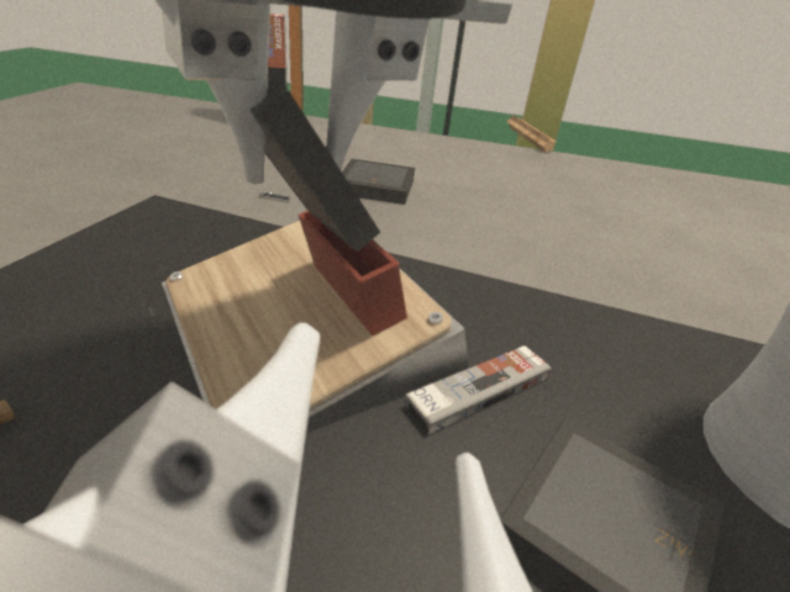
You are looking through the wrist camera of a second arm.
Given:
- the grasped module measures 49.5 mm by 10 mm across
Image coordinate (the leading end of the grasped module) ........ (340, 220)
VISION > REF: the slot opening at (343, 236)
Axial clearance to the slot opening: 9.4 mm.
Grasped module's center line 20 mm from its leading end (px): (308, 175)
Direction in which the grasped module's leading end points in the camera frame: [0.46, 0.65, 0.61]
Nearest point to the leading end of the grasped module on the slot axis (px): (338, 215)
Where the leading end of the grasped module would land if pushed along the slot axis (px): (345, 241)
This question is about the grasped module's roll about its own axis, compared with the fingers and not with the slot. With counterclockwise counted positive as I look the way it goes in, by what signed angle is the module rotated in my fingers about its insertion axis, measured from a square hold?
-6.1°
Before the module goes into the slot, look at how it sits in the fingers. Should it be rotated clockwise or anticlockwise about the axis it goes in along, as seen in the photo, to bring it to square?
It should be rotated anticlockwise.
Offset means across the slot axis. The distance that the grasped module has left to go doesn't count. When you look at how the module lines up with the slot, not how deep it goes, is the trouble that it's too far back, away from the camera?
No
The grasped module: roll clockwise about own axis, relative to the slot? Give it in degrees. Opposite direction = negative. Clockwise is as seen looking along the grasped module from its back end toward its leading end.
0.0
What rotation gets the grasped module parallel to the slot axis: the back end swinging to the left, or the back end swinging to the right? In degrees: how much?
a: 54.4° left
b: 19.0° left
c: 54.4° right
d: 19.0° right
d
